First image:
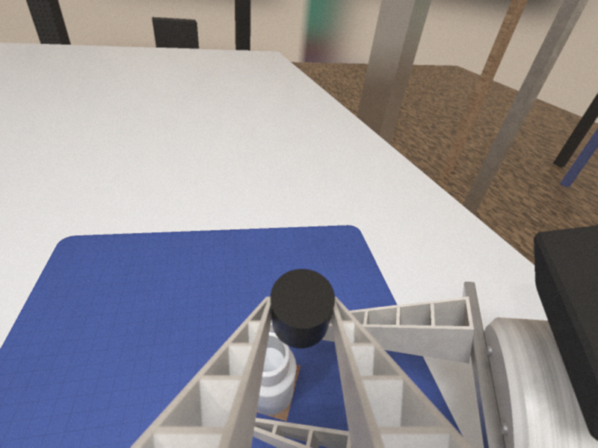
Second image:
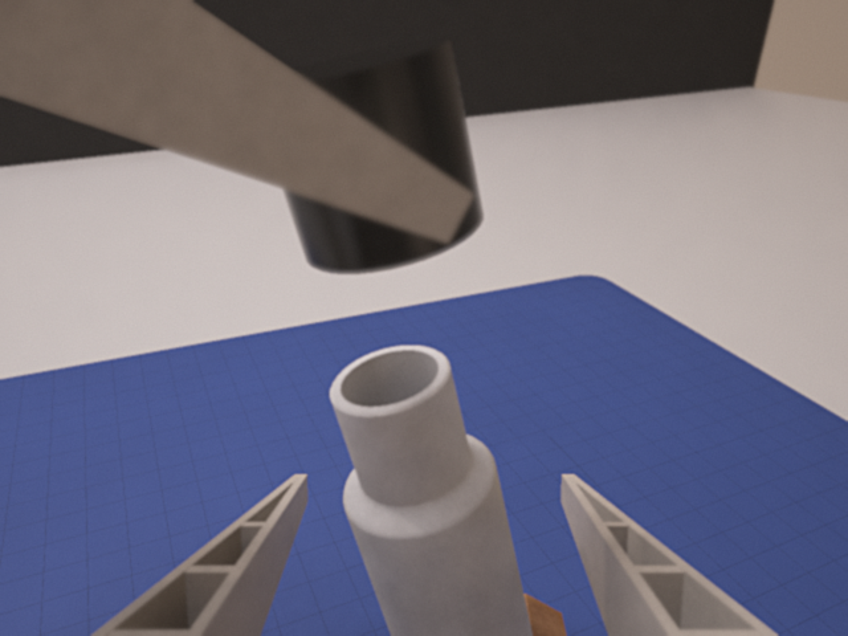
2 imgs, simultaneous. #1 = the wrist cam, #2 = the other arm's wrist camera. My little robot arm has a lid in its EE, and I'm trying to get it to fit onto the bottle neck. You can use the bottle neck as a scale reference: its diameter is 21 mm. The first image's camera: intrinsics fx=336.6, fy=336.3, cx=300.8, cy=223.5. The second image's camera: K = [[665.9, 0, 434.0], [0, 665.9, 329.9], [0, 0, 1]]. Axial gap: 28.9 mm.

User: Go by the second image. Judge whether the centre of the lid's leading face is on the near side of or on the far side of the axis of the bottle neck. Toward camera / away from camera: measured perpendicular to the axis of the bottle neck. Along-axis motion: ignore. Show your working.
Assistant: The second image: leading end at (394, 235), bottle neck at (389, 376)
The first image: leading end at (300, 319), bottle neck at (267, 353)
Let g be the gap along the axis, d the offset away from the second image's camera, and s the offset to the right in the second image
s ≈ 6.3 mm
In the second image it looks 17.7 mm out along the axis: 0.86 g + 0.51 d - 0.02 s = 17.7
In the first image it looks 15.0 mm across the axis (right is positive): -0.97 d + 0.26 s = 15.0
Solving: g = 28.9 mm, d = -13.8 mm
Answer: Near side
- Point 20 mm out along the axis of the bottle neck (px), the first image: (266, 338)
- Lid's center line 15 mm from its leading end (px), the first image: (301, 304)
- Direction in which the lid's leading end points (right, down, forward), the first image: [-0.04, 0.62, 0.79]
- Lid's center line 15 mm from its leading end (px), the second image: (364, 120)
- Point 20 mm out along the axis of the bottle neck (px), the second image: (358, 270)
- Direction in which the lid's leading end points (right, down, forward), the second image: [0.21, 0.86, 0.46]
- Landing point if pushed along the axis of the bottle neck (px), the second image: (439, 411)
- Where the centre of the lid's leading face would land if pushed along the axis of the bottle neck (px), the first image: (297, 343)
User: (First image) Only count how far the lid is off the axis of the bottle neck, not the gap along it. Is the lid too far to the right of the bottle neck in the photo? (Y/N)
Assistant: Y
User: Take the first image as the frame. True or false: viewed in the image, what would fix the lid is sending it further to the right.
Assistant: False
